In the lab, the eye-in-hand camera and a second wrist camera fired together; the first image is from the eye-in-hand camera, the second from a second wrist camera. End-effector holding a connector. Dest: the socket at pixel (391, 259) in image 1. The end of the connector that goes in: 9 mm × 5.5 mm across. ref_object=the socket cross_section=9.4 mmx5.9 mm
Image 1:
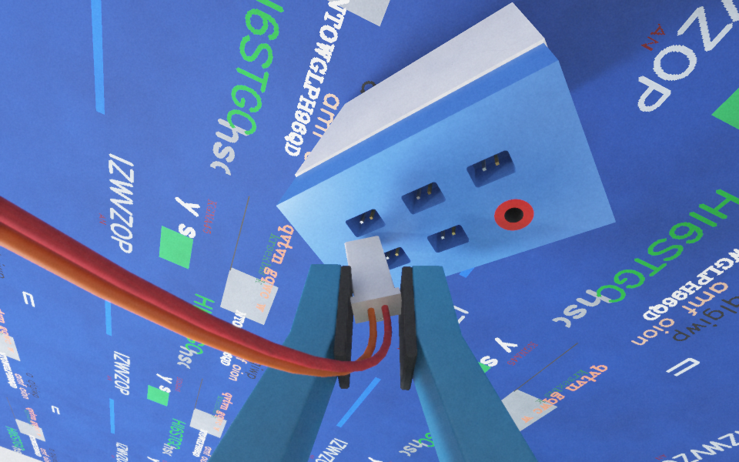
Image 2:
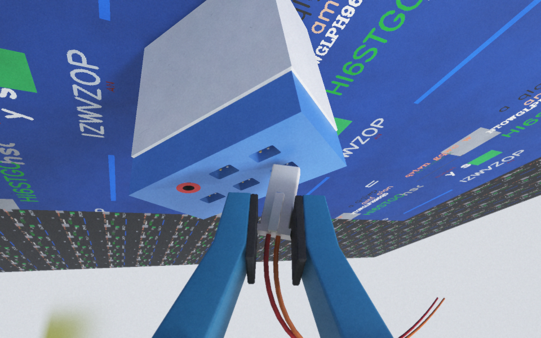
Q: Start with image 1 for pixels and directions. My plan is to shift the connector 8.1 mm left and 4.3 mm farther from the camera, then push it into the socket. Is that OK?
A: No. That move goes the wrong way. Tilt the connector's rear end 18° left and 7° farther from the camera, pivoting on its tip. Twist it 25° counterclockwise, as seen from its rear end. Shift the connector 8.1 mm right and 4.3 mm farther from the camera. Then slide it straight in.
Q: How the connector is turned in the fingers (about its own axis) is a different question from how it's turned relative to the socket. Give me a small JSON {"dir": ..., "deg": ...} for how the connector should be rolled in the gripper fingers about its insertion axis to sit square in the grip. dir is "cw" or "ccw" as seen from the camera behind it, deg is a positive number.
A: {"dir": "cw", "deg": 8}
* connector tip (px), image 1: (363, 246)
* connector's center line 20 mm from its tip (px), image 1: (375, 299)
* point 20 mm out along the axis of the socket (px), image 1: (379, 315)
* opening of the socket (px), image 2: (264, 154)
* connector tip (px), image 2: (286, 168)
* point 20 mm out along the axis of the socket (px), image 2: (273, 212)
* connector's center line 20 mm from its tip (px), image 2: (275, 226)
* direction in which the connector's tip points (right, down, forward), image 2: [0.20, -0.88, 0.43]
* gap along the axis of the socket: 3.0 mm
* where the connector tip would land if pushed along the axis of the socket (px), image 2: (285, 161)
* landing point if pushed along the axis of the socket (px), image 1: (365, 240)
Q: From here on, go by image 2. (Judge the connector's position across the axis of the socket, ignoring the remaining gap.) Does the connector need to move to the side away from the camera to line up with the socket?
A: No
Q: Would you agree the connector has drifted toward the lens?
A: No
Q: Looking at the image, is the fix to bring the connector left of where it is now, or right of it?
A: The fix is to bring it left.
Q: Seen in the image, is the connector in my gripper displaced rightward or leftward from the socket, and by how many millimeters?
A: Rightward, 6.4 mm
